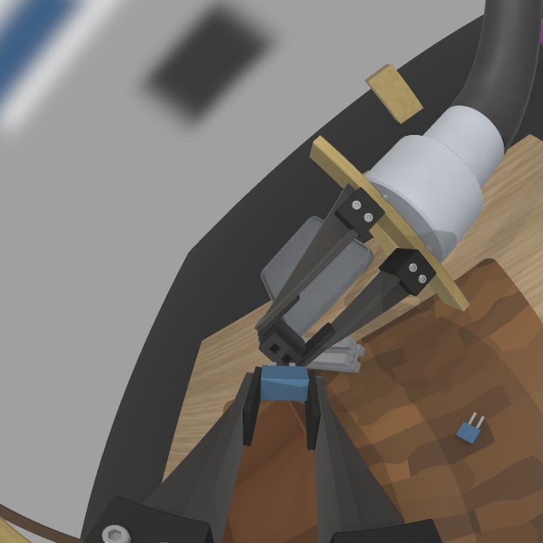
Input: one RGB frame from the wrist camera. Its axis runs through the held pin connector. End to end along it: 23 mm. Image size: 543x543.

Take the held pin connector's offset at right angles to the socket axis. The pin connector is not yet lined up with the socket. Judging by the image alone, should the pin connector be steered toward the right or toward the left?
Toward the left
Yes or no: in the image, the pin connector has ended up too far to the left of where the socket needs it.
No
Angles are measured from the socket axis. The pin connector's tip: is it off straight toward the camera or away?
Away, by 3°.
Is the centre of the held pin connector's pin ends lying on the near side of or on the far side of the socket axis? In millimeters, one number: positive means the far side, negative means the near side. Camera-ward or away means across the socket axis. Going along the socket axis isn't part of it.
-1.9
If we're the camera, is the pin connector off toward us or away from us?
toward us
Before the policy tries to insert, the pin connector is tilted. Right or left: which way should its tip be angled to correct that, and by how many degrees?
Right, 3 degrees
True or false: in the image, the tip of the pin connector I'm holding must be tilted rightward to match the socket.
True
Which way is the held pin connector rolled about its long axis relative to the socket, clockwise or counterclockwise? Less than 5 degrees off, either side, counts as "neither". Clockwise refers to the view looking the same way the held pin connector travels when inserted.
Counterclockwise
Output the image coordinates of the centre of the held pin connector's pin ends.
(282, 365)
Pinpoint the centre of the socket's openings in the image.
(281, 354)
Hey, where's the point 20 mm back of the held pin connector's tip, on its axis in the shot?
(284, 387)
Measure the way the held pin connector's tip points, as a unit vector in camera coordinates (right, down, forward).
[0.01, -0.09, 1.00]
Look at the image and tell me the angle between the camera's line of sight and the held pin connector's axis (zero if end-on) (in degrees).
24 degrees
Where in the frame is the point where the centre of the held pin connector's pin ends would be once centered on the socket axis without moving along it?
(279, 368)
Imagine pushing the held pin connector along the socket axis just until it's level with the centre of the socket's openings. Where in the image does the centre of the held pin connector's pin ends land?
(283, 351)
